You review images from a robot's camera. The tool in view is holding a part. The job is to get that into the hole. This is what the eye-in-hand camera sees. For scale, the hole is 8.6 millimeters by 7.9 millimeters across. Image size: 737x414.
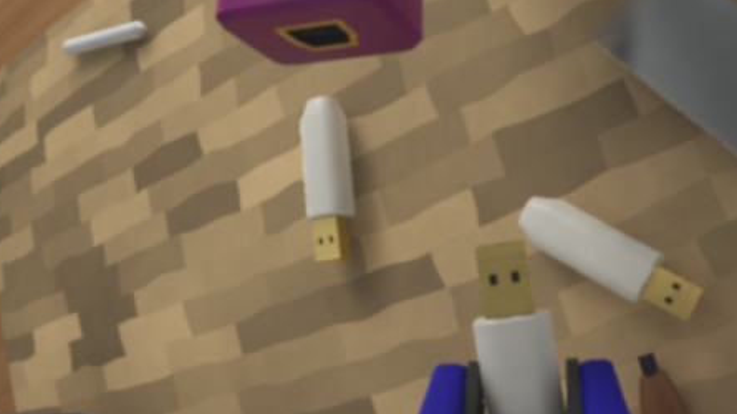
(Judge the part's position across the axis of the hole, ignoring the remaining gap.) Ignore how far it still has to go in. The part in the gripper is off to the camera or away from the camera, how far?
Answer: Away from the camera, 18.5 mm.

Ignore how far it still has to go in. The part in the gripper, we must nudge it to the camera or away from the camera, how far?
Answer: To the camera, 18.5 mm.

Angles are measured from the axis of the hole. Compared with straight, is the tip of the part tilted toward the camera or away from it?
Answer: The tip is tilted 3° toward the camera.

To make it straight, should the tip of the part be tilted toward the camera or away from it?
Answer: The tip should be tilted 3° away from the camera.

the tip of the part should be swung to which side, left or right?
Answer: right

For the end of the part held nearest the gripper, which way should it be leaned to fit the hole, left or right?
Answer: left

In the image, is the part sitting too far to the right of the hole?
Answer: Yes
